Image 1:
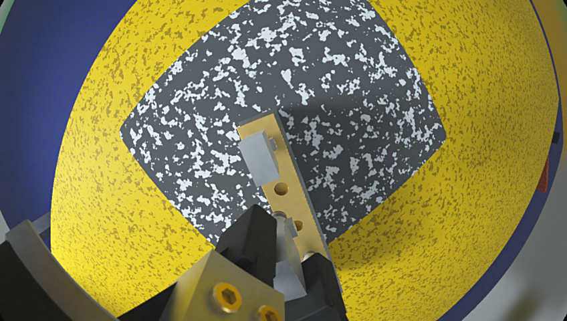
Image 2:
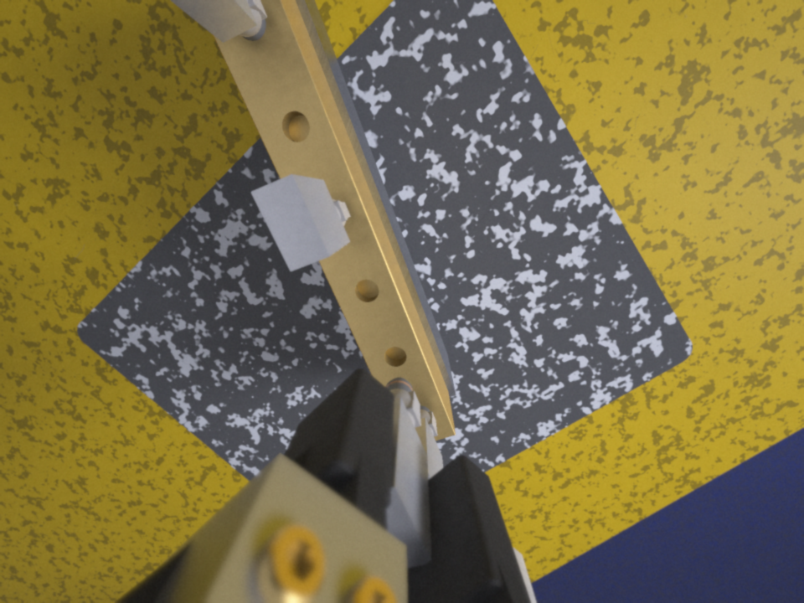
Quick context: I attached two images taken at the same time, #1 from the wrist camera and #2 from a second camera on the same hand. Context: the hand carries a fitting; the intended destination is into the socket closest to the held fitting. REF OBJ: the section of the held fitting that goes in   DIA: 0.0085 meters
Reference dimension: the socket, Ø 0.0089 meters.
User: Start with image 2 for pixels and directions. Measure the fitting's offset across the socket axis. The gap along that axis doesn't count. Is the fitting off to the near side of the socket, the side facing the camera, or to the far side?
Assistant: near

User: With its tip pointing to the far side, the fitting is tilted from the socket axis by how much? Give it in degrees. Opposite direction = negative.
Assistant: 0
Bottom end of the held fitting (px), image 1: (278,216)
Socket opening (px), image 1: (281,189)
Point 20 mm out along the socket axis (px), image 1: (283,202)
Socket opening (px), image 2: (395,356)
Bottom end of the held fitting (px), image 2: (399,385)
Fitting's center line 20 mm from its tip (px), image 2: (395,431)
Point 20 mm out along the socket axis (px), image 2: (392,385)
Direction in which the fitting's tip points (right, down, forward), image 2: [0.03, -0.31, 0.95]
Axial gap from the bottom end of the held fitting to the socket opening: 26.4 mm
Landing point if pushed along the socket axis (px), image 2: (402,347)
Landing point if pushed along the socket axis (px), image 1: (277,195)

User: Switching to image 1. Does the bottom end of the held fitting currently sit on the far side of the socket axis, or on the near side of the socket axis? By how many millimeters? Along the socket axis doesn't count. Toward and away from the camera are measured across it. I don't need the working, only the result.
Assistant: 4.1 mm to the far side

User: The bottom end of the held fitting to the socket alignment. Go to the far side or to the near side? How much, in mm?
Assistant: 4.1 mm to the near side
